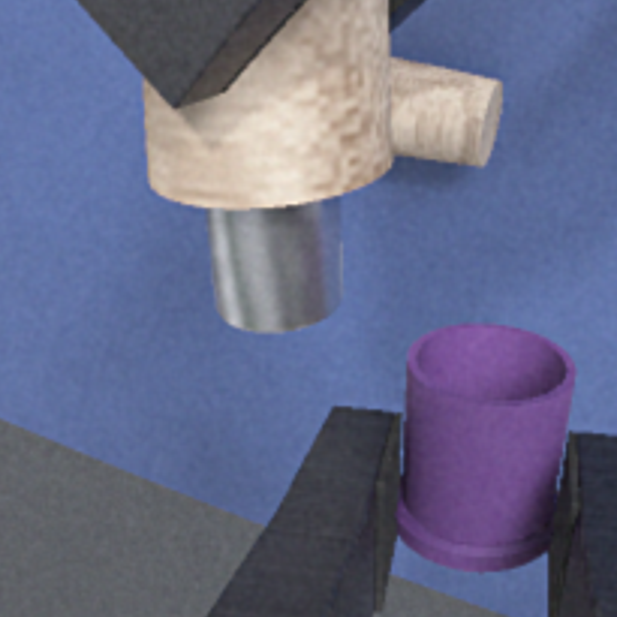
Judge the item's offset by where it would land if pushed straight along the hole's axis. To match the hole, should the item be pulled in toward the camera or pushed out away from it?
Pulled in
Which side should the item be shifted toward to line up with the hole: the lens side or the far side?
the lens side
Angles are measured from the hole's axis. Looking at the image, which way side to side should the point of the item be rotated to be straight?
Left
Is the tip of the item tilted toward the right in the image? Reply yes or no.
yes
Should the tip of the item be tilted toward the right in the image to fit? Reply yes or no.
no
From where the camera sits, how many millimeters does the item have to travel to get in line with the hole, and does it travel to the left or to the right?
29 mm, to the right
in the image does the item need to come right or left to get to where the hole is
right
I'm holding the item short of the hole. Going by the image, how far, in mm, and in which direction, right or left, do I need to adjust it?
29 mm, right
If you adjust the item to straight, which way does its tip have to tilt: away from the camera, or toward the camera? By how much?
Toward the camera, 3 degrees
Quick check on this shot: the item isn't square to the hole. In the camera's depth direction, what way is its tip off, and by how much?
Away from the camera, 3°
